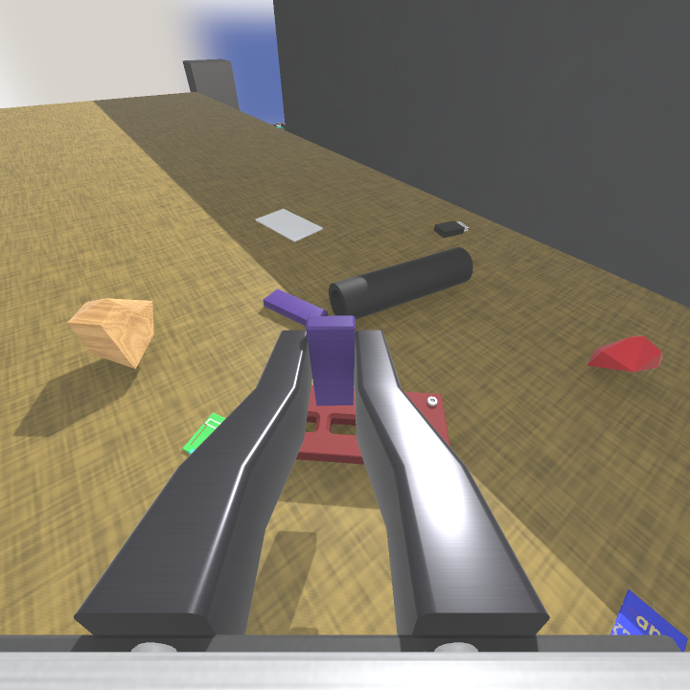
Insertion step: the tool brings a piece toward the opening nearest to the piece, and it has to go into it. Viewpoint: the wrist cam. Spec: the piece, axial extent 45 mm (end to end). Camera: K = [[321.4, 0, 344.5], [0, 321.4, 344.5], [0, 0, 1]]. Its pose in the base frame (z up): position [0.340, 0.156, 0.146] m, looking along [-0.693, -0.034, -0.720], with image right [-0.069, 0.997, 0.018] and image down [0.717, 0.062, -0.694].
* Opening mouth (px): (349, 425)
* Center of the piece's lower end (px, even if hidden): (334, 400)
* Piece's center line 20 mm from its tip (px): (333, 370)
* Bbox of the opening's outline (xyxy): [329, 415, 368, 434]
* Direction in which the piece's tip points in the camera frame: [0.01, 0.69, 0.72]
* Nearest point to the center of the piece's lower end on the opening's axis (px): (350, 401)
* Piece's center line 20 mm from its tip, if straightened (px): (334, 370)
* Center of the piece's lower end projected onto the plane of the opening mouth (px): (335, 423)
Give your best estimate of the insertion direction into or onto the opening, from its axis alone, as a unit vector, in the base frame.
[0.00, 0.00, -1.00]
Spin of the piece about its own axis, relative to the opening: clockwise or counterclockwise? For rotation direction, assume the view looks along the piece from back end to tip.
Counterclockwise
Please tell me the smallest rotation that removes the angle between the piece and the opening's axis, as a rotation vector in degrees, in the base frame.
[-2, 0, 0]
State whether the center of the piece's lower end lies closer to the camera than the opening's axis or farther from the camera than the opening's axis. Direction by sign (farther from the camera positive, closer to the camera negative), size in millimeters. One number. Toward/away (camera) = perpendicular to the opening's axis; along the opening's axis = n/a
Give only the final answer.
+0.5
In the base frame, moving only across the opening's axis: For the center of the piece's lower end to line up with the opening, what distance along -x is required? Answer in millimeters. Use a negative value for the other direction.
-0.1
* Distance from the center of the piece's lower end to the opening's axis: 6.5 mm
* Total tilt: 2 degrees
